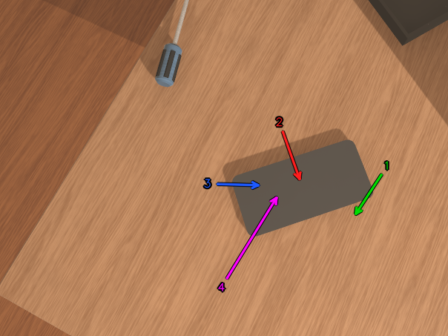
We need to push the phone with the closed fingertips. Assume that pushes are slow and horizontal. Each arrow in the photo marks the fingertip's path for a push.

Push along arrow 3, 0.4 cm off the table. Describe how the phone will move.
It slides along with almost no turn.
